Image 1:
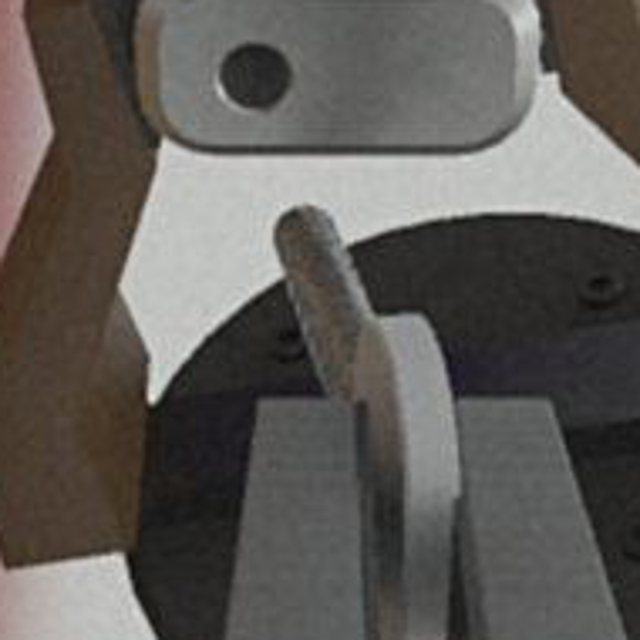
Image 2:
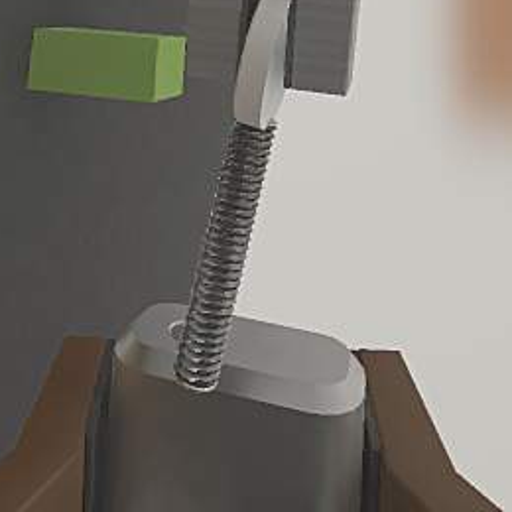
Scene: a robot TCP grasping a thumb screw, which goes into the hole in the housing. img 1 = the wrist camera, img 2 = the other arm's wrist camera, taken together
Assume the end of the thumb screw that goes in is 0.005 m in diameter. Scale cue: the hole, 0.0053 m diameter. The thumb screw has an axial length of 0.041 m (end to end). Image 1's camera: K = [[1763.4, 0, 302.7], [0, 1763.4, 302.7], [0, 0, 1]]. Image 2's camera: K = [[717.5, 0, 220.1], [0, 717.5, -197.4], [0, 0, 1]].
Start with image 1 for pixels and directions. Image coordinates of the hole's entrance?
(255, 78)
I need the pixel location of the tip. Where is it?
(303, 232)
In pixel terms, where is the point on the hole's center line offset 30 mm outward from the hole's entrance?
(243, 287)
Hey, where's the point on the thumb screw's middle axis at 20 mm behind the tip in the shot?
(355, 368)
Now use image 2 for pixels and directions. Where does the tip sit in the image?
(193, 378)
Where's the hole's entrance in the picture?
(191, 331)
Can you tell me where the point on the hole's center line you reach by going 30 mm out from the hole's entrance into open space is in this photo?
(213, 71)
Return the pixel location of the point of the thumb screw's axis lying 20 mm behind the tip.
(241, 178)
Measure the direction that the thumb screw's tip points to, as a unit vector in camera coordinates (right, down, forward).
[-0.26, 0.95, -0.19]
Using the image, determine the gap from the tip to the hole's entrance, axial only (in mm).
1
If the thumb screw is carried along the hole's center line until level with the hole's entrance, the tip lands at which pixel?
(192, 392)
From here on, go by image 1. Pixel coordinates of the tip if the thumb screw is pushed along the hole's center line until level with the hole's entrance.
(303, 224)
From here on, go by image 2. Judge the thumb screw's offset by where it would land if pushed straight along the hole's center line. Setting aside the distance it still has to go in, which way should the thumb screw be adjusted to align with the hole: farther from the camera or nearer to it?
Farther
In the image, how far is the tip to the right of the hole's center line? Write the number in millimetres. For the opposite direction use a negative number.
1
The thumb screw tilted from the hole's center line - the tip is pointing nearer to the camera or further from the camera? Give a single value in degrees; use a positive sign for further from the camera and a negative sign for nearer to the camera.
0.9
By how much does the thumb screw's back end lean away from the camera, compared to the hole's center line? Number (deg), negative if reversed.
-0.9
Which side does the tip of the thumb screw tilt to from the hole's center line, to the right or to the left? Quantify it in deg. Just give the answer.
9.9° left
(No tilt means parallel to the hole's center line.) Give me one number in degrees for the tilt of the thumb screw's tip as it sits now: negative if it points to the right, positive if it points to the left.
+9.9°
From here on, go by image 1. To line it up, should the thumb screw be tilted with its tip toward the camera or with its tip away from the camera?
Tilt it 1.7° with its tip toward the camera.
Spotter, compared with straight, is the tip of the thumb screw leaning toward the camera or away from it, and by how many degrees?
Away from the camera, 1.7°
